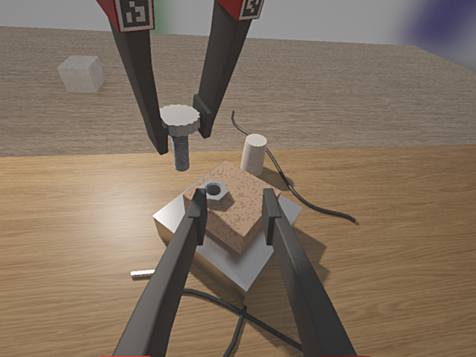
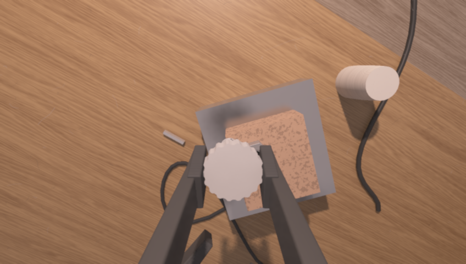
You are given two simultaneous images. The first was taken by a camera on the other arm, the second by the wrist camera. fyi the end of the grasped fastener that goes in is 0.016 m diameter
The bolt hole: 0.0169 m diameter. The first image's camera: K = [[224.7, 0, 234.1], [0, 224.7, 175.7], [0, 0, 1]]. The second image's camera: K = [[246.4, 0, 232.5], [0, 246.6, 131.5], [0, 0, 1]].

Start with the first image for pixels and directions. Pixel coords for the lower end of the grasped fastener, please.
[182, 167]

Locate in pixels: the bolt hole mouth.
[213, 188]

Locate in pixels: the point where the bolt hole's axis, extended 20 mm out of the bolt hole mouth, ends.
[213, 176]

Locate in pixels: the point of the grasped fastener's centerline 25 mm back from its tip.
[180, 148]

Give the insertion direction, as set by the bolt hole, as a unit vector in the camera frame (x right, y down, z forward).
[-0.07, 0.71, 0.70]

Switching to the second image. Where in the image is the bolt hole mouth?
[255, 159]

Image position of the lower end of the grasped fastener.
[229, 146]

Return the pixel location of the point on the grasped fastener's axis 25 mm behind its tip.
[230, 155]

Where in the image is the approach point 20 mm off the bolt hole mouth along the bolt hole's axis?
[257, 166]

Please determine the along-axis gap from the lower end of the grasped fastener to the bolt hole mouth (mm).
30.1

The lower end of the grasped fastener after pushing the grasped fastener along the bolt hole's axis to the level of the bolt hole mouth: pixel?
[229, 138]

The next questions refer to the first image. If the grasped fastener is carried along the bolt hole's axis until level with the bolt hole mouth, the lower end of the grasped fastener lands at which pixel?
[184, 186]

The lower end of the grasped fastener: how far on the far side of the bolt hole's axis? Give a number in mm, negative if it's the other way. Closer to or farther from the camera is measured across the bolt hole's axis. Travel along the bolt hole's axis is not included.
7.2

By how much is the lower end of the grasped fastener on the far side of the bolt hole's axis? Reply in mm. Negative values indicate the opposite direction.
7.2

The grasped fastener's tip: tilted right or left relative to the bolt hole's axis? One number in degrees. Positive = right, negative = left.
-2

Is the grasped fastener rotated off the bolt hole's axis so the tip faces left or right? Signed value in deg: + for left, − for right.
2

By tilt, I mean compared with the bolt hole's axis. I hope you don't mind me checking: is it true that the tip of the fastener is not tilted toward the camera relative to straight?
No

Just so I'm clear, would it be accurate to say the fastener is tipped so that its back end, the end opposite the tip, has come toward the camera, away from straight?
No

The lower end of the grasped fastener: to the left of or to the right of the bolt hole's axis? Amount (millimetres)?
33.4 mm left

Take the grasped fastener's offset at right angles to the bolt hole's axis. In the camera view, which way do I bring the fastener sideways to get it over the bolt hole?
To the right
